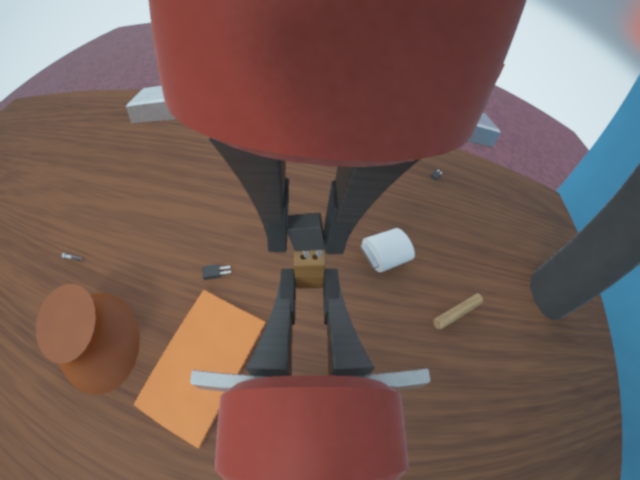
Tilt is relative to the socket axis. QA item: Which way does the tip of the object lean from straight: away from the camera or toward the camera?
The tip leans 5.5° away from the camera.
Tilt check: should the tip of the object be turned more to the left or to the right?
left
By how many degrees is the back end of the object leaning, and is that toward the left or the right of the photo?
7.6°, toward the left.
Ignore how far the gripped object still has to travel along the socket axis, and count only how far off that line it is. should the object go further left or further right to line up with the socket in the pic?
further left
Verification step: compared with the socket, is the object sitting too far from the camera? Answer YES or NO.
NO
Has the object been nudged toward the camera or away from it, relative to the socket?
Toward it
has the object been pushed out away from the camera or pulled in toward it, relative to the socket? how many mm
pulled in toward the camera, 3 mm
